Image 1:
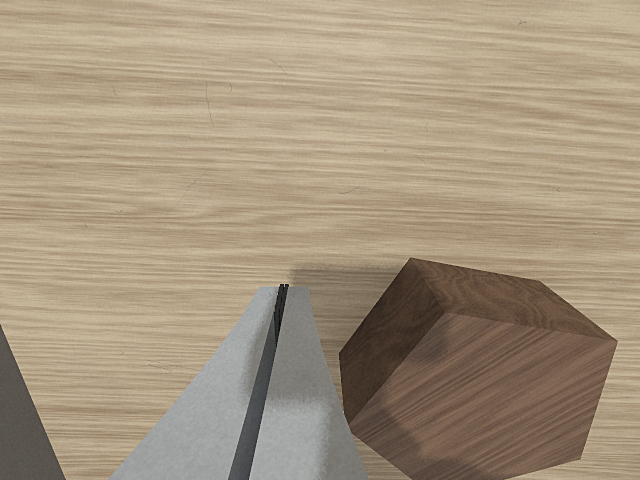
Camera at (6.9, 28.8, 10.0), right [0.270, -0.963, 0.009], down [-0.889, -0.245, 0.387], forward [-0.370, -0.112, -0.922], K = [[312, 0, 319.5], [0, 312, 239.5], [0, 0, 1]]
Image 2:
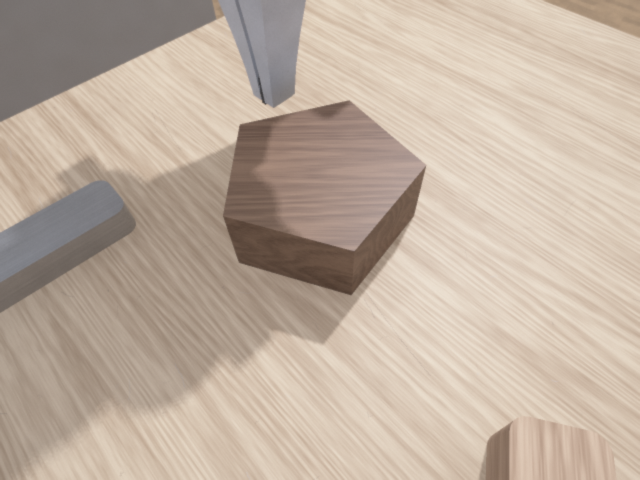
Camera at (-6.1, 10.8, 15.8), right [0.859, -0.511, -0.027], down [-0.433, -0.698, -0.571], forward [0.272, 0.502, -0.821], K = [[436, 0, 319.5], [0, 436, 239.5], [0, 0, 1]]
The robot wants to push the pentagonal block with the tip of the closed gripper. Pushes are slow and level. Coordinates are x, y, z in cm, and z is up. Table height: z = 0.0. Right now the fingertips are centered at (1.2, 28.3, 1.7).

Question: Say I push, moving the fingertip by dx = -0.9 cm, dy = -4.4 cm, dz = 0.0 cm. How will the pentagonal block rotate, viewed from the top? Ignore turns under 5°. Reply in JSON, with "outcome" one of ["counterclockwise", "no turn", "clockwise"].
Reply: {"outcome": "no turn"}

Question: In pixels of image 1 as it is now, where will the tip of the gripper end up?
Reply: (403, 353)

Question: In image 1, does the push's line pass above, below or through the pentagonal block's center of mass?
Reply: Through it

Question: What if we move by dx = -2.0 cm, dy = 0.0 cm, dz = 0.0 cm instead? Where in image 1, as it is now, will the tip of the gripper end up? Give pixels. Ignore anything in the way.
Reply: (271, 352)

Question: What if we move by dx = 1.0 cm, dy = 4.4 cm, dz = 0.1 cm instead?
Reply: (141, 241)

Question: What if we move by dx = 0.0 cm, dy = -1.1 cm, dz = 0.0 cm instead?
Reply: (319, 311)

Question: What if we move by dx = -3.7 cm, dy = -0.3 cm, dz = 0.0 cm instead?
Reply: (269, 389)
